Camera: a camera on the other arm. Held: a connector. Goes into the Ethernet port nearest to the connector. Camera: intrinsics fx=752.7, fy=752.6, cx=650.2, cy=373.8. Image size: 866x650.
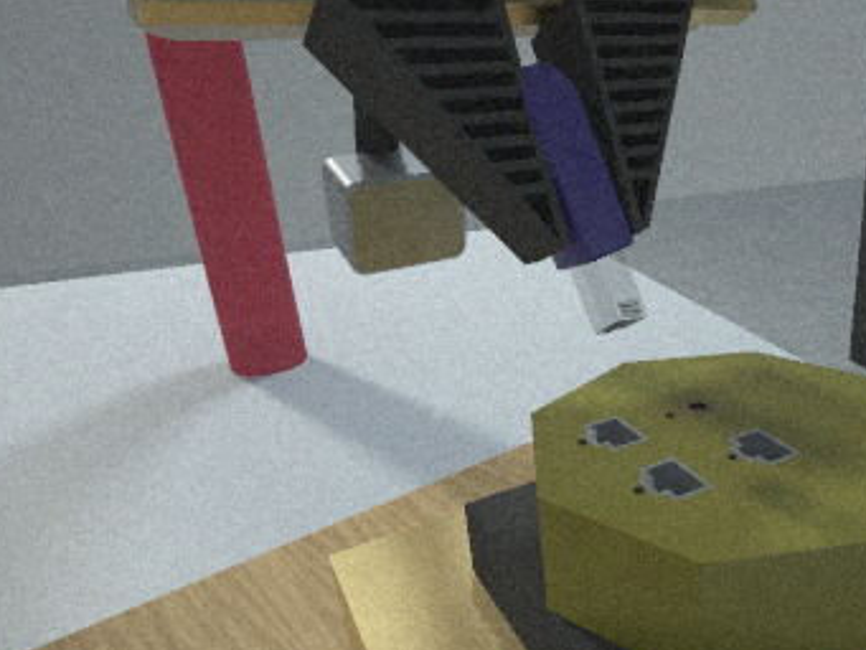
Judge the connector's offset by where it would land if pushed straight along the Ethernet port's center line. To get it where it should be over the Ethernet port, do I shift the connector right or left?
left

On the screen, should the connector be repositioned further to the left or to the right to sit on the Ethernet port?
It should be repositioned further to the left.

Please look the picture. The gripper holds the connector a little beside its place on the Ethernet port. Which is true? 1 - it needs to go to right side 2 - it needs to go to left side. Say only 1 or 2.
2

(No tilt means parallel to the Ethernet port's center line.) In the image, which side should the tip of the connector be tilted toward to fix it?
Left

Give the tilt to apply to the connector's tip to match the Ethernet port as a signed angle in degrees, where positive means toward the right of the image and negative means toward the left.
-19°

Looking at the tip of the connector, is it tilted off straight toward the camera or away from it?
Toward

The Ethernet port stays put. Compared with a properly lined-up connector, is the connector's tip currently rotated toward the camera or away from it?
The tip is rotated 11° toward the camera.
